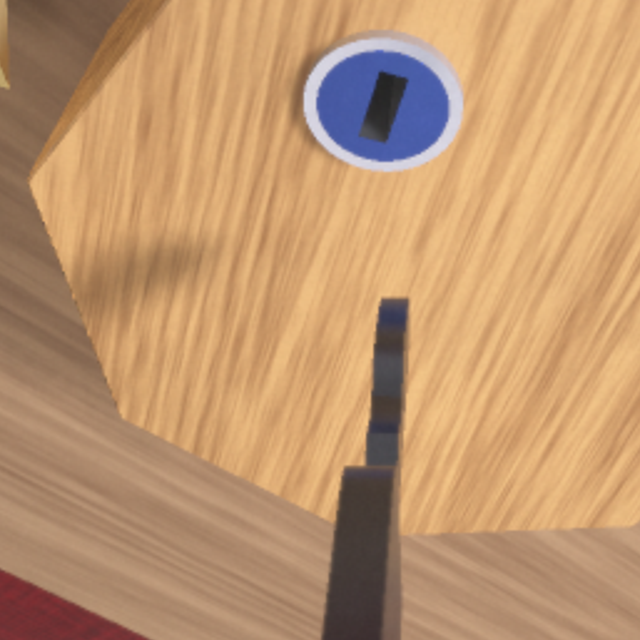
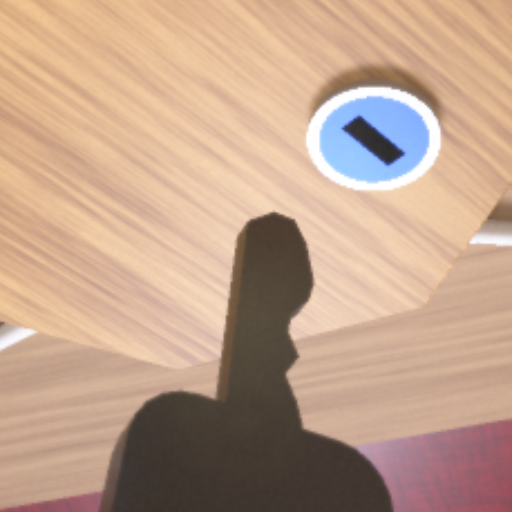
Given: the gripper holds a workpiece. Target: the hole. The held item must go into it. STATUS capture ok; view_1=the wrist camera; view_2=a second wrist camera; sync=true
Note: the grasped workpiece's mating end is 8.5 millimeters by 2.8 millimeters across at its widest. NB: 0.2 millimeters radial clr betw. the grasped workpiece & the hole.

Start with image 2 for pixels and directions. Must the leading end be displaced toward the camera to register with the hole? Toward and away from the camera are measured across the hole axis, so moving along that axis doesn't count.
no

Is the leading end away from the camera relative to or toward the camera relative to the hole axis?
toward

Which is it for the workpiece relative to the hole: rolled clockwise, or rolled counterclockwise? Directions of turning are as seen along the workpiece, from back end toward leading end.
counterclockwise

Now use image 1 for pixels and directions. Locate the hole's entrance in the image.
(383, 107)

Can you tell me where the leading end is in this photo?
(395, 306)

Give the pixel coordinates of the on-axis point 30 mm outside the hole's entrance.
(359, 300)

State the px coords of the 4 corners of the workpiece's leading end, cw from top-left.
(381, 297), (409, 297), (409, 316), (382, 315)

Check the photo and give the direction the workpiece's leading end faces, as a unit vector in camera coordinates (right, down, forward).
[0.01, -0.59, 0.81]

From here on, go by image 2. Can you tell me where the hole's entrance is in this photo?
(373, 140)

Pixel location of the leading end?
(278, 223)

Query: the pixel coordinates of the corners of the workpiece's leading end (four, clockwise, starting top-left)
(274, 211), (294, 219), (283, 235), (263, 227)

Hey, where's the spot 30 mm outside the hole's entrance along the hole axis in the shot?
(379, 321)

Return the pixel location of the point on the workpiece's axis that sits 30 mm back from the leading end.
(258, 464)

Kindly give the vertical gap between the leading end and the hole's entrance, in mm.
19 mm

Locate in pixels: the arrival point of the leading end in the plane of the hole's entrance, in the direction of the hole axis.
(287, 119)

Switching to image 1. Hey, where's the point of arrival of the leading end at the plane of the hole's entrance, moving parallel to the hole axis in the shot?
(405, 190)

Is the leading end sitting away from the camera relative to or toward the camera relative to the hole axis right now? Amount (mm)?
away, 11 mm

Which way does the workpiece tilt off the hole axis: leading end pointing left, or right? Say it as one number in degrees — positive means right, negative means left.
0
